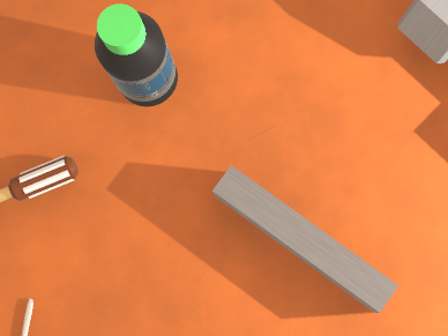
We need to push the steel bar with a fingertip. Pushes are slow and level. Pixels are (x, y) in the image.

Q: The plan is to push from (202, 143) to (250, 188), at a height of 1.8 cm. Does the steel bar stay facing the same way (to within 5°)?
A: Yes.
